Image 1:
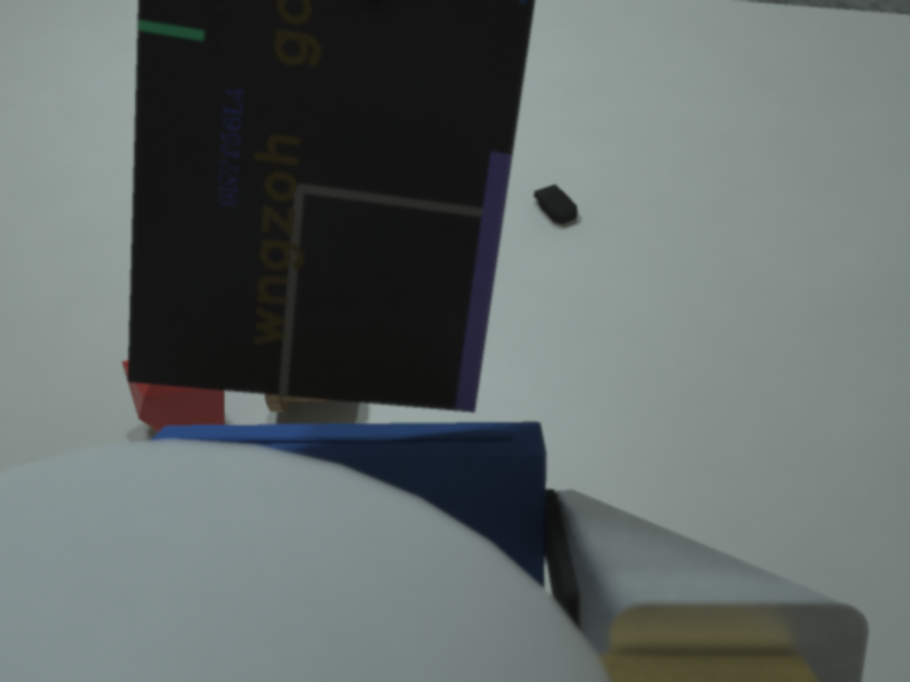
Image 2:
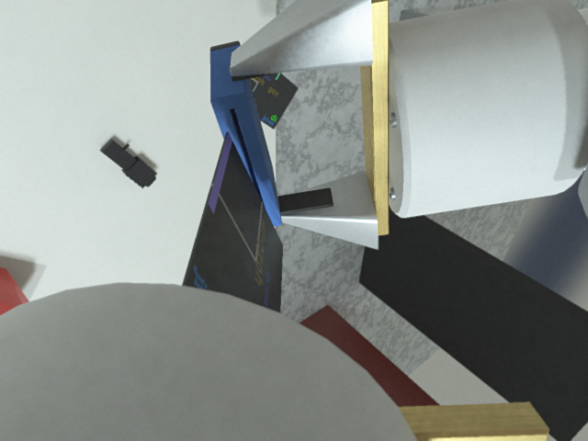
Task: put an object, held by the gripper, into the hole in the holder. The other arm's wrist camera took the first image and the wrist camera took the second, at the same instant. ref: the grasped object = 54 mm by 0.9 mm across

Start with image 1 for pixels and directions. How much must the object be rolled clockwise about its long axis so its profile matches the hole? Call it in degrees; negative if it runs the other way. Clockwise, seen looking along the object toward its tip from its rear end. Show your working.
Across its tip, its midline runs from [137, 382] to [466, 411]
Matched to the hole, that would run from [148, 375] to [468, 419]
So it's rolled about 9° counterclockwise
Answer: 9

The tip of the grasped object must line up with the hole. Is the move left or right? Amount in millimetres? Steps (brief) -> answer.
Tip at [308, 397], hole at [343, 439]
Gap along the axis ≈ 7.7 mm
Pushed straight in, it lands at [313, 441]
Its miss has a component of 30.6 px left
Scale that way ≈ 6.28 px/mm
Offset = 30.6 / 6.28 = 4.9 mm
Answer: 4.9 mm right

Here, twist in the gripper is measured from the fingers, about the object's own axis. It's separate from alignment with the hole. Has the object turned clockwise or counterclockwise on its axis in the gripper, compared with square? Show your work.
Across its tip, its midline runs from [137, 382] to [466, 411]
Square in the fingers, that would run from [156, 372] to [467, 424]
So it's rolled about 14° counterclockwise
Answer: counterclockwise

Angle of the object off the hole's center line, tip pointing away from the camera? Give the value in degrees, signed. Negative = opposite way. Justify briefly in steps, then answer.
If it were straight, the object would be seen about 67° from end-on
It's seen about 72° from end-on
Its rear end leans 72 - 67 = 5° farther from the camera, so its tip points closer to the camera
Answer: -5

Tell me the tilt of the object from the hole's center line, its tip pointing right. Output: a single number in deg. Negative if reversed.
-11

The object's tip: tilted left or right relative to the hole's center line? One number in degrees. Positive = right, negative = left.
-11

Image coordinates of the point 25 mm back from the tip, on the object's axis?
[322, 240]

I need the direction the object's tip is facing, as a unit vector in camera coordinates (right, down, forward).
[-0.13, 0.97, 0.21]

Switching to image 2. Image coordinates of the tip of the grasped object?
[257, 194]

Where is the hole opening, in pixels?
[251, 171]

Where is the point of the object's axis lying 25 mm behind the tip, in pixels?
[251, 238]

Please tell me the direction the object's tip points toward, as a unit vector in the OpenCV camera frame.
[0.00, -0.62, 0.78]

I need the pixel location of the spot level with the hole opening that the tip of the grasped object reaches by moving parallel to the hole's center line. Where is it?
[255, 180]

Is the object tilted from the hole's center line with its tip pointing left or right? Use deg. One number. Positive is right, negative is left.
8
